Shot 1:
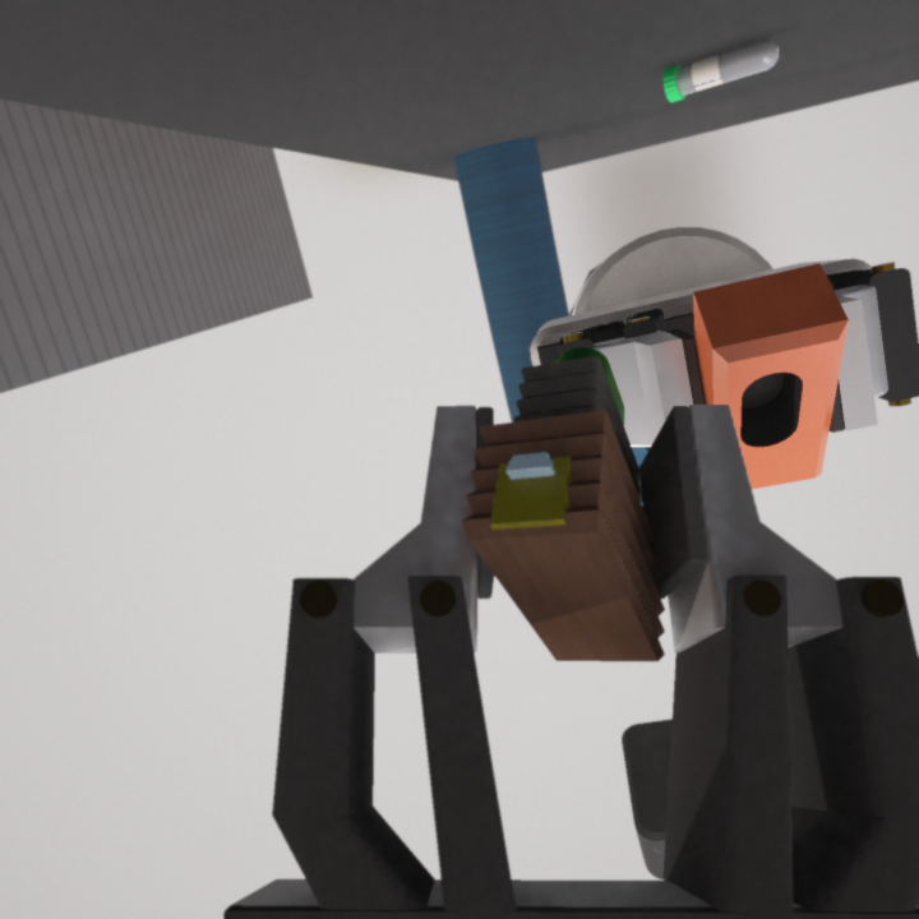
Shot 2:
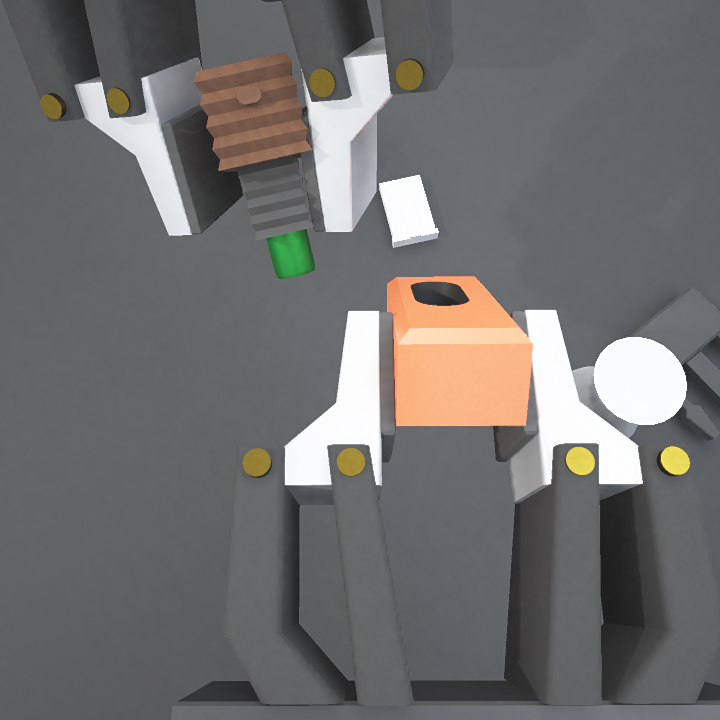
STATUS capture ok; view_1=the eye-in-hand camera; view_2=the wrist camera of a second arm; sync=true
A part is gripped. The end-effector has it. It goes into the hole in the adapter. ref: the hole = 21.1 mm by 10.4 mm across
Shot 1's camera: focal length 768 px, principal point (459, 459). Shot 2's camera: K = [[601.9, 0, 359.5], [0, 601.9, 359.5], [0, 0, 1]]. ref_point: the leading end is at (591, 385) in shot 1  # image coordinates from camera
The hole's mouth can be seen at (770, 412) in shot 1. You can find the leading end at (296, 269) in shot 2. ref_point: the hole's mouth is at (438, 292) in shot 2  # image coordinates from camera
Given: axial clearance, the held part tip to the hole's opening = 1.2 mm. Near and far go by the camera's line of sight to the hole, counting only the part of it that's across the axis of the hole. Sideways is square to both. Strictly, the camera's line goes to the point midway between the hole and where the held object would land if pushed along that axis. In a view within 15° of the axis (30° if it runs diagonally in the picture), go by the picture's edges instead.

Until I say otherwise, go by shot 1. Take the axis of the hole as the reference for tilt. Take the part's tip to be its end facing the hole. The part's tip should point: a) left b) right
a
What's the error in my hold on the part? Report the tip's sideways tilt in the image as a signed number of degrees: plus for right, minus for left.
12°
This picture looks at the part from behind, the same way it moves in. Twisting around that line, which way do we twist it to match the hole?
Clockwise.
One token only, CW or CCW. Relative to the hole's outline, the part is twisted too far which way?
CCW
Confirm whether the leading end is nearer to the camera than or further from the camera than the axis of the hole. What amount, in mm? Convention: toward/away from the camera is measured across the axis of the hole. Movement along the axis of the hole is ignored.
Nearer, 22 mm
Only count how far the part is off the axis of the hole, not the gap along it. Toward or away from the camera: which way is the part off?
Toward the camera
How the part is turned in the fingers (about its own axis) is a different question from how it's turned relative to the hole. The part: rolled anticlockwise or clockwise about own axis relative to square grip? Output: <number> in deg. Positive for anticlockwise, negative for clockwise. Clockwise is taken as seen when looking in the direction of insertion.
22
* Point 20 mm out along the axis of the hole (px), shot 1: (805, 504)
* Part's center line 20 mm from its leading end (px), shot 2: (273, 180)
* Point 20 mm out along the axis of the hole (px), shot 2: (442, 188)
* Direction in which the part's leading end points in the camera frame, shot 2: [0.21, 0.93, 0.31]
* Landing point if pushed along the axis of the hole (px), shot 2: (296, 275)
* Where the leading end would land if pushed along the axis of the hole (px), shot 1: (590, 380)
